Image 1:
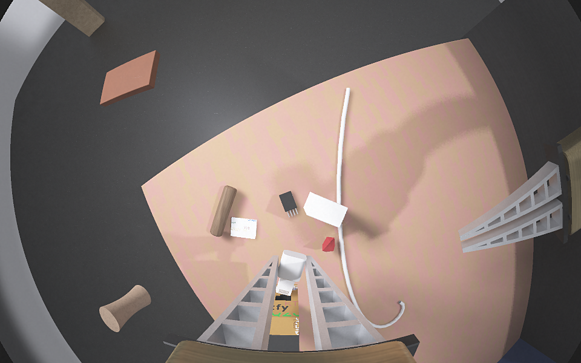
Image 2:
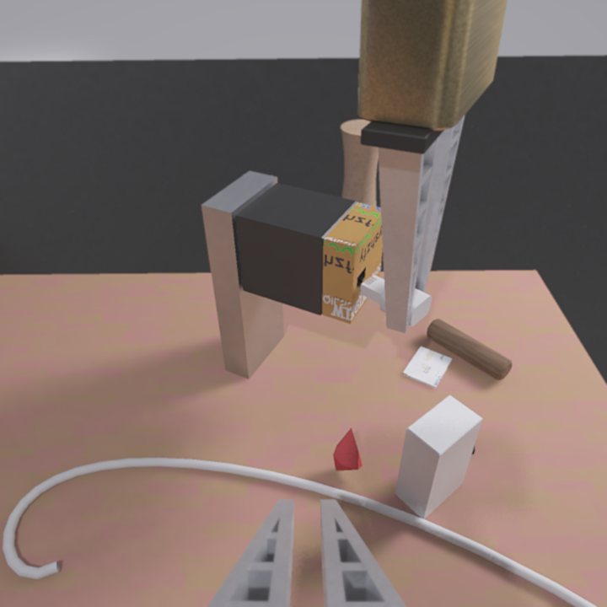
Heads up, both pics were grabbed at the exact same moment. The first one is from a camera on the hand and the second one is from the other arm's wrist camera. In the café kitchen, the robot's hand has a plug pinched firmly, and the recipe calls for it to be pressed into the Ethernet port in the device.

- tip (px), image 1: (283, 292)
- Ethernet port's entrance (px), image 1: (283, 298)
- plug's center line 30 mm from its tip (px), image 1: (293, 260)
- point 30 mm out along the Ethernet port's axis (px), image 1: (282, 264)
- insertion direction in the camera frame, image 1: [0.00, 1.00, -0.01]
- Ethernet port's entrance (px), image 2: (361, 277)
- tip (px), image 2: (367, 284)
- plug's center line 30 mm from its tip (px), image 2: (413, 307)
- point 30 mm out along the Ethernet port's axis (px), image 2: (414, 292)
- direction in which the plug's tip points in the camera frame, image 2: [-0.73, -0.42, 0.54]
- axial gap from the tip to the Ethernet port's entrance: 3.5 mm
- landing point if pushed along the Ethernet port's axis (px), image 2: (360, 282)
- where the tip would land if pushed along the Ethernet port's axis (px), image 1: (283, 295)
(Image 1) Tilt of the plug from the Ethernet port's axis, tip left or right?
left
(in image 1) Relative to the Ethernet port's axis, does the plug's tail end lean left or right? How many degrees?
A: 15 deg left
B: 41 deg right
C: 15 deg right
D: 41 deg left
C
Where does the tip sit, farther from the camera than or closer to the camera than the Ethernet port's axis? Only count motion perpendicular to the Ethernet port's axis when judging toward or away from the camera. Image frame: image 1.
farther
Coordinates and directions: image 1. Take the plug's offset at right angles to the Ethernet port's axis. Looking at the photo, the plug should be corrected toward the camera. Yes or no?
Yes
